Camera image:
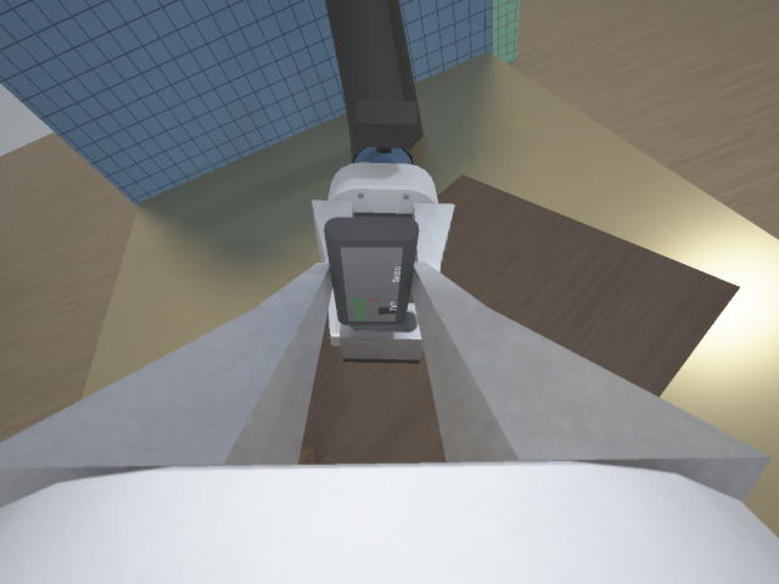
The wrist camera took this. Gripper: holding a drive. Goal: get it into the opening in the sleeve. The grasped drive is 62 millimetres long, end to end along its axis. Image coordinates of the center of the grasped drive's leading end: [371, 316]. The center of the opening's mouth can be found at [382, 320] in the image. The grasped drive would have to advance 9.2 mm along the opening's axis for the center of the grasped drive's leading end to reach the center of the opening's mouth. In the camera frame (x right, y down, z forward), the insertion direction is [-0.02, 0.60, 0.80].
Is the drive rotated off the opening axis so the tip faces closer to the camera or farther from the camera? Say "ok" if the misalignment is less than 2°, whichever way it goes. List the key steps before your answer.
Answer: If it were straight, the drive would be seen about 32° from end-on
It's seen about 32° from end-on
Its back end leans 32 - 32 = 0°
Answer: ok

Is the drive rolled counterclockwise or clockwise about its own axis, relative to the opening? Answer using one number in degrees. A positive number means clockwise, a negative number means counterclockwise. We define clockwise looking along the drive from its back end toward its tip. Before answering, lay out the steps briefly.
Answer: Across its tip, its midline runs from [339, 316] to [403, 315]
Matched to the opening, that would run from [339, 315] to [404, 316]
So it's rolled about 2° counterclockwise
Answer: -2

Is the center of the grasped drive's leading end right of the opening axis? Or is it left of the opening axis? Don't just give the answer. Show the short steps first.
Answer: Tip at [371, 316], opening at [382, 320]
Gap along the axis ≈ 9.2 mm
Pushed straight in, it lands at [371, 325]
Its miss has a component of 10.8 px left
Scale that way ≈ 1.87 px/mm
Offset = 10.8 / 1.87 = 5.8 mm
Answer: left

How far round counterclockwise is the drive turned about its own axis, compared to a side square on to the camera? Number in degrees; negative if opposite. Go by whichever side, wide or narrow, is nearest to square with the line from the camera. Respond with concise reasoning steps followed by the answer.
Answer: Across its tip, its midline runs from [339, 316] to [403, 315]
Square to the camera, that would run from [339, 316] to [403, 315]
So it's rolled about 0°
Answer: 0

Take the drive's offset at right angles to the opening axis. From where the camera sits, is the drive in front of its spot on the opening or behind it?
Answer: in front

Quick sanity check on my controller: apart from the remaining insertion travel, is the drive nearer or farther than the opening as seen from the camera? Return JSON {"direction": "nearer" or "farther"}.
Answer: {"direction": "nearer"}

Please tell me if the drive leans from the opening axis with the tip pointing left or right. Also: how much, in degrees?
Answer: right, 1°
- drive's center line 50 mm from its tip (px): [371, 249]
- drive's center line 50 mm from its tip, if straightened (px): [373, 249]
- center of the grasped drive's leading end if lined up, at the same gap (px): [383, 310]
